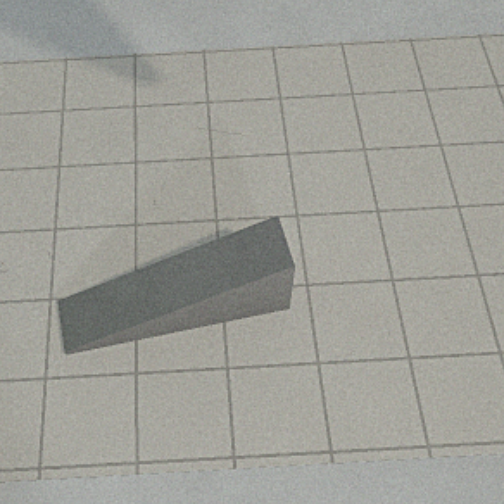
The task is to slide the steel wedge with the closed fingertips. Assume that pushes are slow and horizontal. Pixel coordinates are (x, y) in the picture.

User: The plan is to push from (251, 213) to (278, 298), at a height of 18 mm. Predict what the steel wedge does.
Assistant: It slides, and turns clockwise by about 35° (seen from above).
